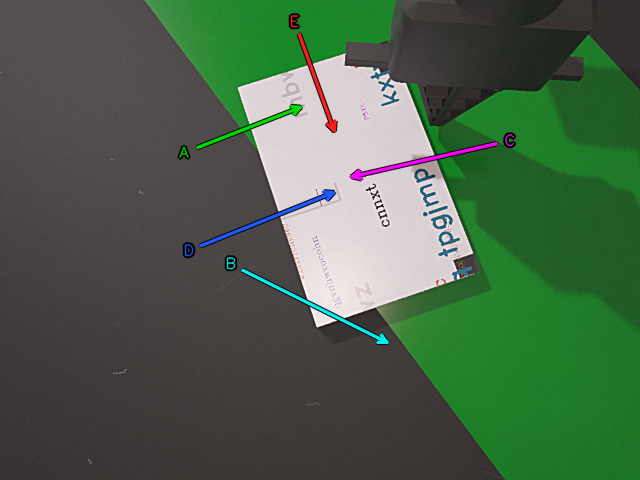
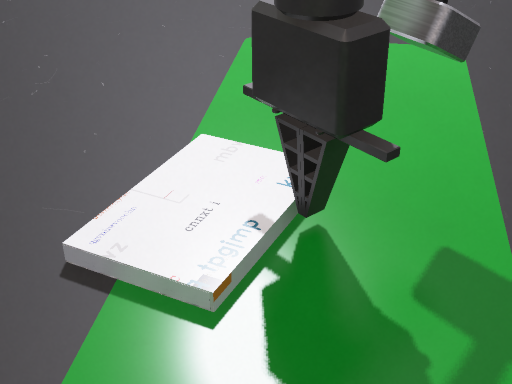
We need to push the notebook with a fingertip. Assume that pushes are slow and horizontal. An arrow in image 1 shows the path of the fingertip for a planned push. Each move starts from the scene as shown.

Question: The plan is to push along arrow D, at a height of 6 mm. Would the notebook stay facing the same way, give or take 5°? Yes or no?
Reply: Yes

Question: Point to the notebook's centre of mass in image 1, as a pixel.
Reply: (354, 179)

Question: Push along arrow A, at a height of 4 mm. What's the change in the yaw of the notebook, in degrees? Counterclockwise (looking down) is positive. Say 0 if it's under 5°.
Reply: -19
